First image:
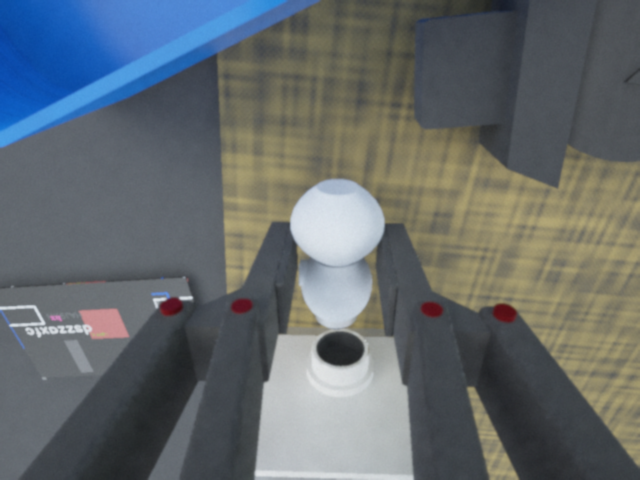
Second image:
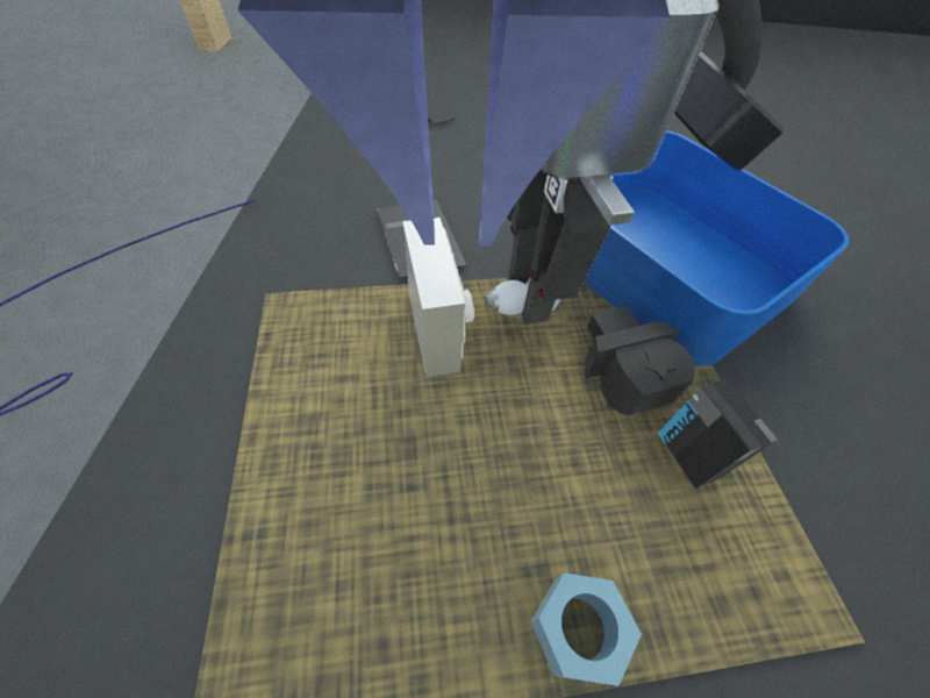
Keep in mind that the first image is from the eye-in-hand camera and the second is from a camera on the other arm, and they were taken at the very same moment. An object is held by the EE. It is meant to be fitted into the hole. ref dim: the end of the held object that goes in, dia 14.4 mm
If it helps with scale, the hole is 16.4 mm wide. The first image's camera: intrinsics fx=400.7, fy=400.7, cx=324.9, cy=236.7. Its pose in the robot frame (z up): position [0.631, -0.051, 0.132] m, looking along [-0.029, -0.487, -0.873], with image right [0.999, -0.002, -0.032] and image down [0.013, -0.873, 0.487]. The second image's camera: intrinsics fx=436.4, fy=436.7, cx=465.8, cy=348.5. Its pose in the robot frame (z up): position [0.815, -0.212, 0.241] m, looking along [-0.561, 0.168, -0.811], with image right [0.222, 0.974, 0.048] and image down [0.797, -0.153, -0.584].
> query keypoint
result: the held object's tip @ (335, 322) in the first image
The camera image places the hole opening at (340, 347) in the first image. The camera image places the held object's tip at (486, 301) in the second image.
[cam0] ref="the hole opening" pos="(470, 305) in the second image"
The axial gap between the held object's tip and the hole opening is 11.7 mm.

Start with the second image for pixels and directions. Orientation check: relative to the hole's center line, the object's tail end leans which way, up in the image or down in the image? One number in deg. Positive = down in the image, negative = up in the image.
0
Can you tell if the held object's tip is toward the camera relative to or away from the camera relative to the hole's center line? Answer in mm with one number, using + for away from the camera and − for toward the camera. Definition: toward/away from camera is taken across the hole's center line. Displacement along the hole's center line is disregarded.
1.1
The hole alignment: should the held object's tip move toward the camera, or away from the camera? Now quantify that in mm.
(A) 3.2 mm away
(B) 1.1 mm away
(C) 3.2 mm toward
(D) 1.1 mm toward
D
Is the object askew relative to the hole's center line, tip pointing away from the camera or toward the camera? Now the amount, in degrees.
0 degrees
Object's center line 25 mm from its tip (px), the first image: (336, 262)
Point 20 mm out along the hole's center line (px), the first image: (341, 304)
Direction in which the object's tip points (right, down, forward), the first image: [0.00, 0.87, 0.49]
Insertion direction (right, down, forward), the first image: [0.00, 0.87, 0.49]
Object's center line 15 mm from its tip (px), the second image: (508, 298)
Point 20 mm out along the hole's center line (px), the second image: (499, 301)
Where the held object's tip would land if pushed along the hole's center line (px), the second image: (469, 303)
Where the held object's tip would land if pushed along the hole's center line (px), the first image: (335, 347)
